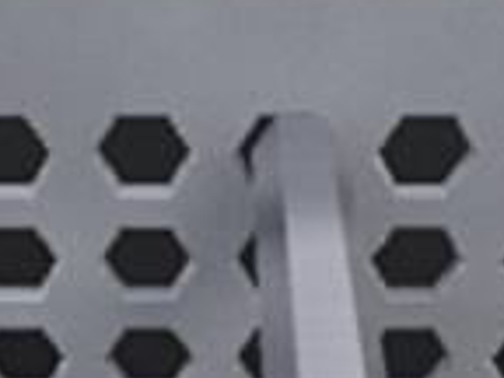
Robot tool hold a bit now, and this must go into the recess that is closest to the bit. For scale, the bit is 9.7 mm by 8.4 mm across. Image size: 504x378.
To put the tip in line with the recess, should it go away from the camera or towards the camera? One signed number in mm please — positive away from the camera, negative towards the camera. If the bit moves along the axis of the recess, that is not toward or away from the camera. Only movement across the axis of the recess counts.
1.0

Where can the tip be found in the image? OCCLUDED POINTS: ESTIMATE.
[299, 150]

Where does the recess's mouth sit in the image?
[284, 156]

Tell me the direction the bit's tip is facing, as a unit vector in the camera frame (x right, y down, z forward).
[0.00, -0.54, 0.84]
